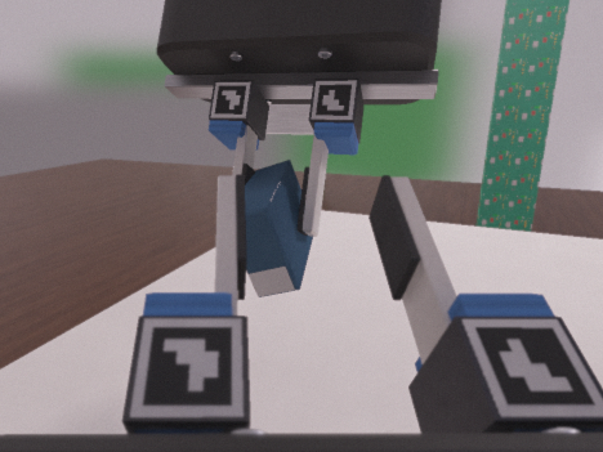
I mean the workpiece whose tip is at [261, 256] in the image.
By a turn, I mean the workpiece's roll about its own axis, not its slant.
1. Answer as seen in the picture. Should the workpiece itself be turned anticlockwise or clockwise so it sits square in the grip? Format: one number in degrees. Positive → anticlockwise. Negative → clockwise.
-19

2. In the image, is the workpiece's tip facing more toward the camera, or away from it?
toward

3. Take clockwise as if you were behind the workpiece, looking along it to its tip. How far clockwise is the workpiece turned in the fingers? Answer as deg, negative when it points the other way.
19
